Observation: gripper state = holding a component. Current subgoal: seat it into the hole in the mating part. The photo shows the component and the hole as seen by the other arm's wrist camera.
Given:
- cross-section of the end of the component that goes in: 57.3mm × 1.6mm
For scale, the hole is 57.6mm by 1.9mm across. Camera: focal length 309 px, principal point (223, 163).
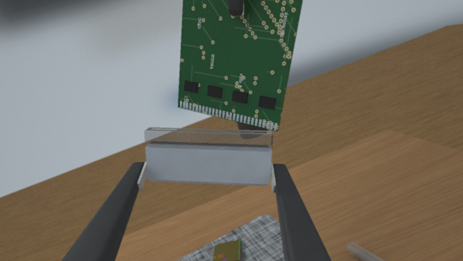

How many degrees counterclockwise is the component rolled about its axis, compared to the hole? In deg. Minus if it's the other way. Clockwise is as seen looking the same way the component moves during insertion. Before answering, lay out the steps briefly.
Across its leading end, its midline runs from (179, 107) to (276, 130)
Matched to the hole, that would run from (171, 111) to (278, 125)
So it's rolled about 22° clockwise
So: -22

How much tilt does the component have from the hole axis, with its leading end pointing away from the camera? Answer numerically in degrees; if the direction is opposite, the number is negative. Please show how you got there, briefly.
If it were straight, the component would be seen about 79° from end-on
It's seen about 75° from end-on
Its back end leans 79 - 75 = 4° closer to the camera, so its leading end points farther from the camera
So: 4

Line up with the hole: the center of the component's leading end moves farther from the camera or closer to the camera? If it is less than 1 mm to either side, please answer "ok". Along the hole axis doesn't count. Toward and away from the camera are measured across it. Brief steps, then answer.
Leading end at (224, 118), hole at (208, 130)
Gap along the axis ≈ 5.2 mm
Pushed straight in, it lands at (224, 128)
Its miss has a component of 2.4 px farther from the camera
Scale that way ≈ 0.44 px/mm
Offset = 2.4 / 0.44 = 5.5 mm
So: closer
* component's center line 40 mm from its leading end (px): (234, 34)
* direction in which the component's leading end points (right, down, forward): [-0.11, 0.91, 0.40]
